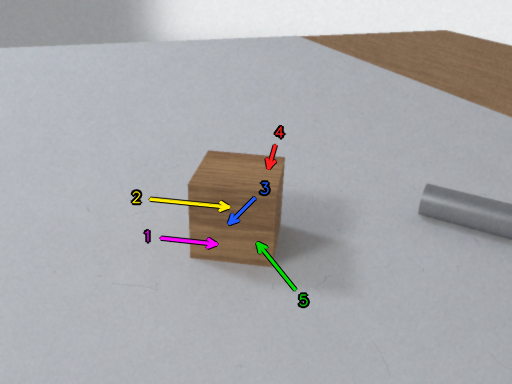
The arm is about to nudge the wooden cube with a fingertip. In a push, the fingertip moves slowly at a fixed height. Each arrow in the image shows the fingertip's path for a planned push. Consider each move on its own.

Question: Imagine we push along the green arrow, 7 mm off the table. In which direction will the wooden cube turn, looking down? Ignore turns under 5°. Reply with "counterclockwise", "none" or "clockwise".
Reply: counterclockwise

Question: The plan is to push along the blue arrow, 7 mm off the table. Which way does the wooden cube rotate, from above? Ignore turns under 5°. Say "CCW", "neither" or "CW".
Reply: CCW

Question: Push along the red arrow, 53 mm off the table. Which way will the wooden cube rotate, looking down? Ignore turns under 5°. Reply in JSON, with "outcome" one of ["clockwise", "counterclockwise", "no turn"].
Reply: {"outcome": "clockwise"}

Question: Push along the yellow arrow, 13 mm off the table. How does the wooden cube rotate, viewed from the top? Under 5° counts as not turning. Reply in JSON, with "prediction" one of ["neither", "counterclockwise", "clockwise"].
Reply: {"prediction": "clockwise"}
